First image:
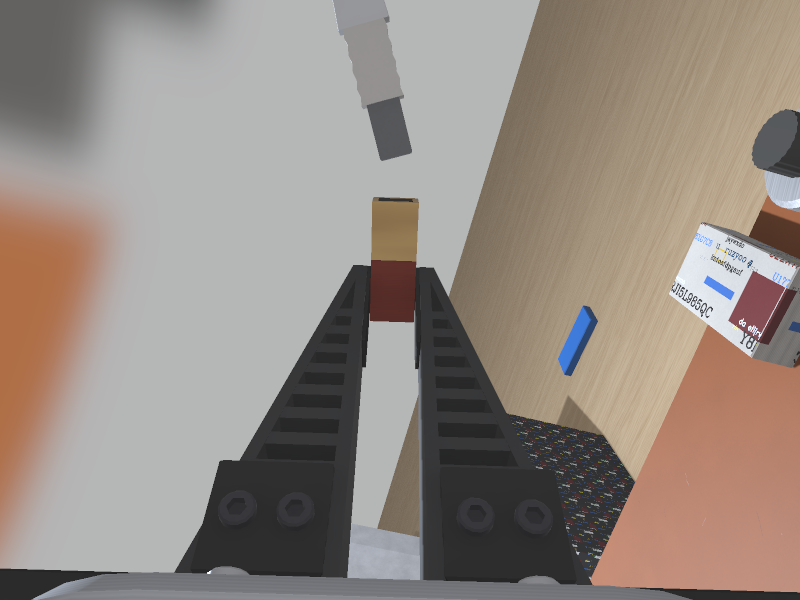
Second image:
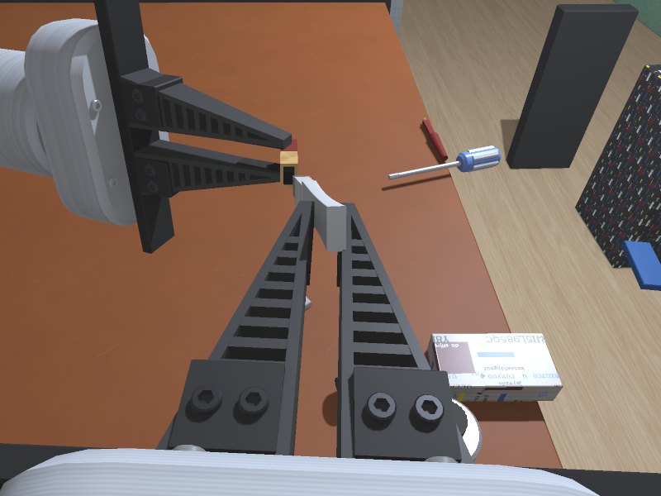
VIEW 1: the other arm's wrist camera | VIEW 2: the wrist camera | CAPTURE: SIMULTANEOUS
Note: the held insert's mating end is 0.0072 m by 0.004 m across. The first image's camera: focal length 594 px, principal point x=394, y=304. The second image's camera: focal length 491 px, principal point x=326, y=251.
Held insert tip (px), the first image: x=396, y=156
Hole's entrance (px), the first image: x=395, y=199
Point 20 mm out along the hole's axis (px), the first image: x=398, y=103
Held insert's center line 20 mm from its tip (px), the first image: x=373, y=63
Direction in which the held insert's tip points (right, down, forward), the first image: [0.25, 0.95, 0.19]
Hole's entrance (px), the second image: x=289, y=175
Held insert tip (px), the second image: x=298, y=185
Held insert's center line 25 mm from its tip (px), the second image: x=308, y=196
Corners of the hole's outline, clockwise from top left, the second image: x=283, y=166, x=294, y=166, x=294, y=184, x=283, y=184
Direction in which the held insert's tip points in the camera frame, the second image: [-0.18, -0.27, 0.94]
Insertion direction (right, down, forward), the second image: [-0.06, -0.53, 0.84]
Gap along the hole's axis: 8.9 mm
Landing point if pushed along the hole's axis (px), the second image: x=297, y=175
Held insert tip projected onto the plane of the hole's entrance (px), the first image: x=395, y=197
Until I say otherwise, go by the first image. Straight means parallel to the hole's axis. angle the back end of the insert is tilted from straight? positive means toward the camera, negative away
-7°
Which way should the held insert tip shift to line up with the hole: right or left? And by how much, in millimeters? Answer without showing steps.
0.1 mm right
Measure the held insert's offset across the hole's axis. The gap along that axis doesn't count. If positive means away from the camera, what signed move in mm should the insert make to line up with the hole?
-3.4 mm
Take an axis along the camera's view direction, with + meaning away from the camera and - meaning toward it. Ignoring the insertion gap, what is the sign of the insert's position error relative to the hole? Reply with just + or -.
+
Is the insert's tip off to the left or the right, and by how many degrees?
The right, 16°
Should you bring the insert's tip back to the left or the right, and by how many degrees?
The left, 16°
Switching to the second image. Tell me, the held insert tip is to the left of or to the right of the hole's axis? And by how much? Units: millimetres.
3.4 mm right
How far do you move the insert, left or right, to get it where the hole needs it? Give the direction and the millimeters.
3.4 mm left
